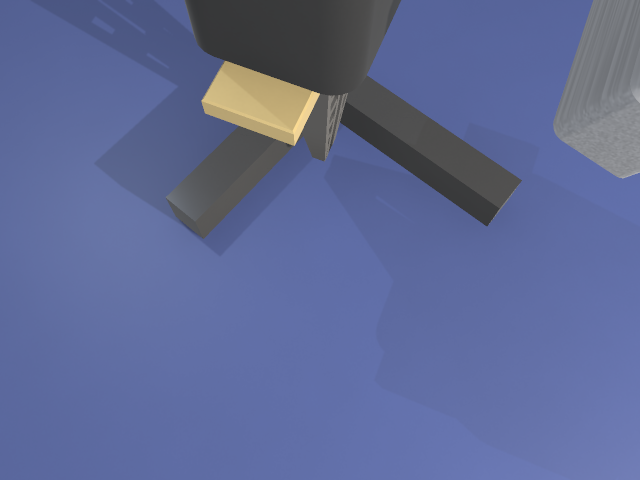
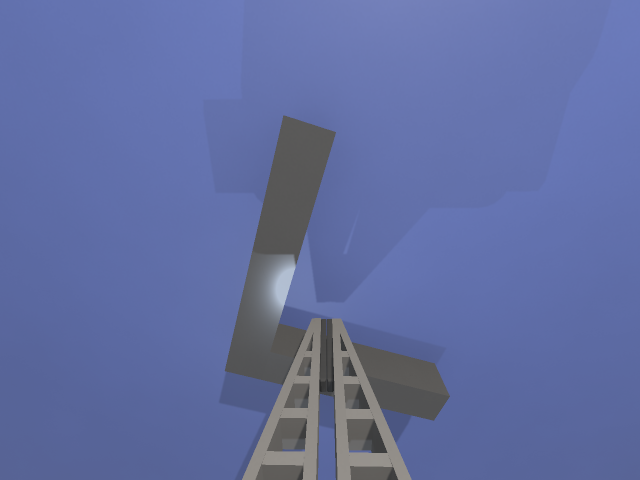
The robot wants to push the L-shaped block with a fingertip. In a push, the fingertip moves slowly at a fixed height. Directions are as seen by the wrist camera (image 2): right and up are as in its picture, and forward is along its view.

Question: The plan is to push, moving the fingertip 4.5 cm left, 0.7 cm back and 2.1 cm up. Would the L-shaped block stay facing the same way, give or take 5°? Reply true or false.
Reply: true
